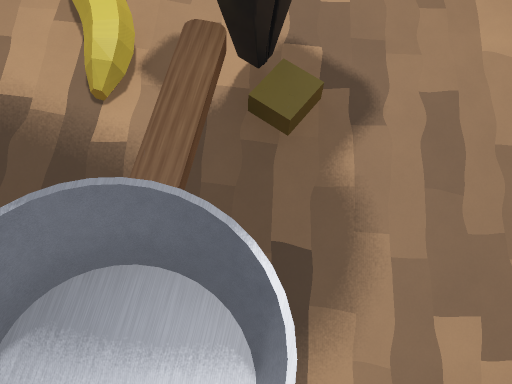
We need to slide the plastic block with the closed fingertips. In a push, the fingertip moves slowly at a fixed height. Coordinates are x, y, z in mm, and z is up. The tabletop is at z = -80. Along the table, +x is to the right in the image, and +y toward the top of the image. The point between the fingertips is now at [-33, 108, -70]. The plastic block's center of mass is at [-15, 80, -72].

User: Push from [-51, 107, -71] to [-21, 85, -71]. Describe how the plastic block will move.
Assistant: It slides along with almost no turn.
